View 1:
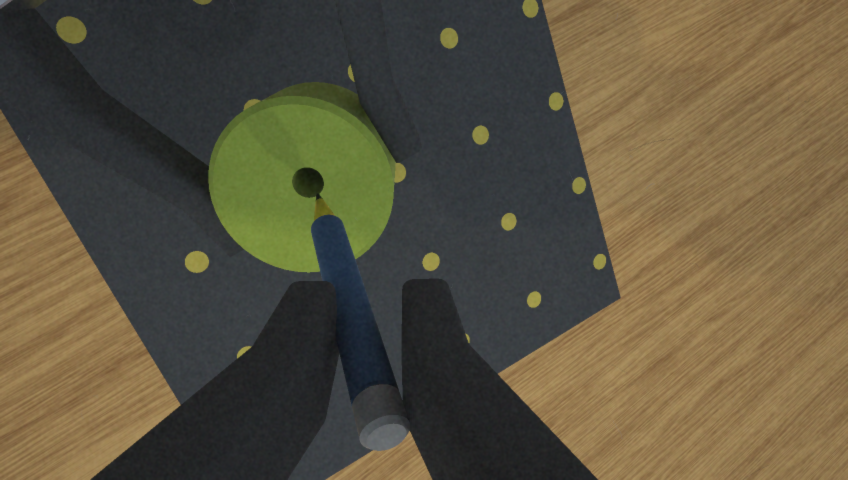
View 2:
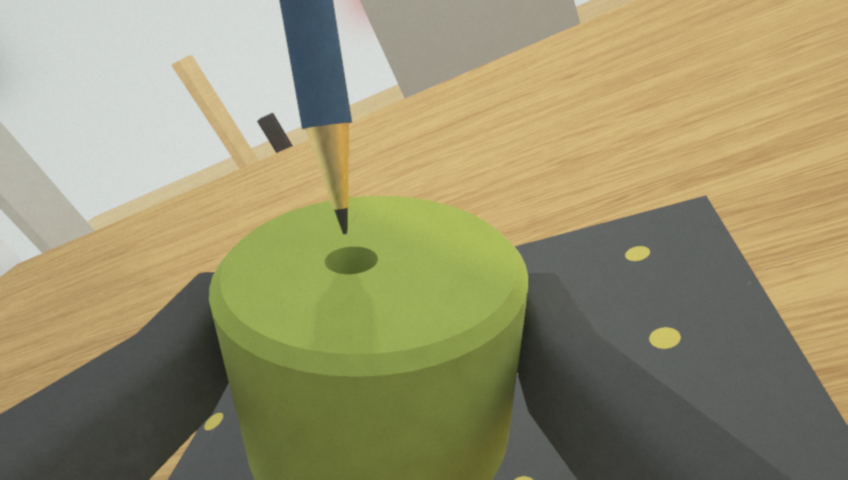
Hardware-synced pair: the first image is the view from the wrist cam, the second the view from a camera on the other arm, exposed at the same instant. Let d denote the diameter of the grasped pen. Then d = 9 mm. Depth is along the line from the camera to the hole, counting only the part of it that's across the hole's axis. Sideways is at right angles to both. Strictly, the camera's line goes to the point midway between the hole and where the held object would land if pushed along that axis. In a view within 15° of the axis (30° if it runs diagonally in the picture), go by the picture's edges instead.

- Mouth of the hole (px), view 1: (308, 182)

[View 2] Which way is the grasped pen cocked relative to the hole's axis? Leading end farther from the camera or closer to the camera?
Closer

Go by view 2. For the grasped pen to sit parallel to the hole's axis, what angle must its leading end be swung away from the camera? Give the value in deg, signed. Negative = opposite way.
+19
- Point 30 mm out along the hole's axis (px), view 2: (339, 92)
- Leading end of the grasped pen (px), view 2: (345, 234)

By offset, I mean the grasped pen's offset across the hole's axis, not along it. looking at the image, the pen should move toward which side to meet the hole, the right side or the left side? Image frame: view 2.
the right side

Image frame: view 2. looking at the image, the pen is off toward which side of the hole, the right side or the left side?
the left side

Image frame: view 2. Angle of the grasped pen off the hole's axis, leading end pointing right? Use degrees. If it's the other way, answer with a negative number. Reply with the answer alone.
+5

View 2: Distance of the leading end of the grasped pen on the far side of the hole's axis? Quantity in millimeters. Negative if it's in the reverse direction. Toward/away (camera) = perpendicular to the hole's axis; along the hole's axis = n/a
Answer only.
+4.2
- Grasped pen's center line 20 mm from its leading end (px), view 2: (327, 124)
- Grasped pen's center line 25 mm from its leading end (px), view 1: (330, 239)
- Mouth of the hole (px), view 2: (351, 259)
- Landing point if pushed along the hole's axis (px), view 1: (319, 191)
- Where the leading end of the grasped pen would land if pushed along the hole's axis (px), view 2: (346, 248)
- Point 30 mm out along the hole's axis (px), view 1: (287, 216)
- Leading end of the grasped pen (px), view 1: (317, 194)
